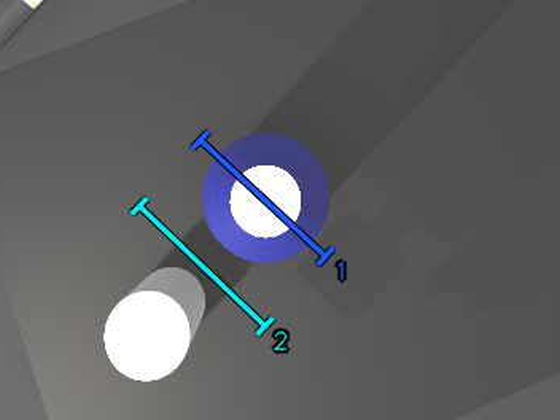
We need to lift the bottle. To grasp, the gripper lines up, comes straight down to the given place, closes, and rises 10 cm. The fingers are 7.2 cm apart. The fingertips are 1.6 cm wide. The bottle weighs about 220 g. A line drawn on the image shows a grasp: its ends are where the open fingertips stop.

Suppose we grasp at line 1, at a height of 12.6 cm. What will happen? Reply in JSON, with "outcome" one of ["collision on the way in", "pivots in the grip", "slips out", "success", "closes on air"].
{"outcome": "success"}
